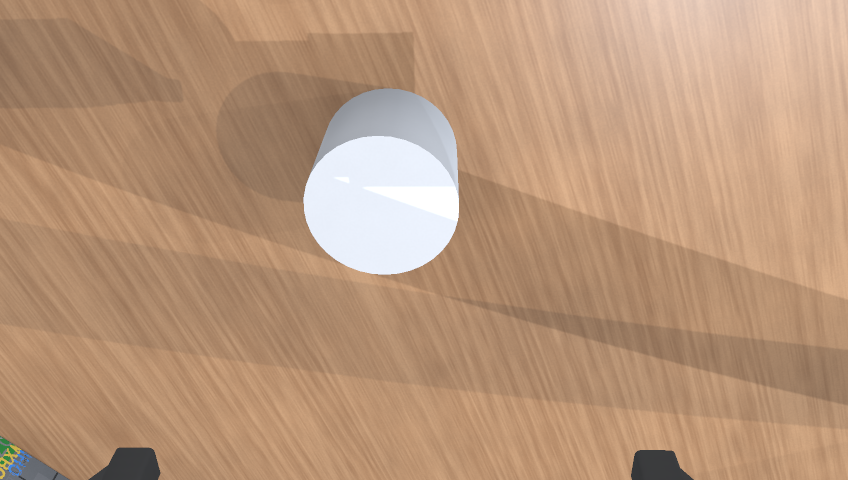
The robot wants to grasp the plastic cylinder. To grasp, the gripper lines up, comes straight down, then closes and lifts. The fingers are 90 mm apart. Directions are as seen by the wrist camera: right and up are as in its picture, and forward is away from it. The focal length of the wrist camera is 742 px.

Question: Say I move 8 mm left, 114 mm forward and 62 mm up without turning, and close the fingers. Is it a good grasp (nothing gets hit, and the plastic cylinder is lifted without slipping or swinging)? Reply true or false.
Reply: true
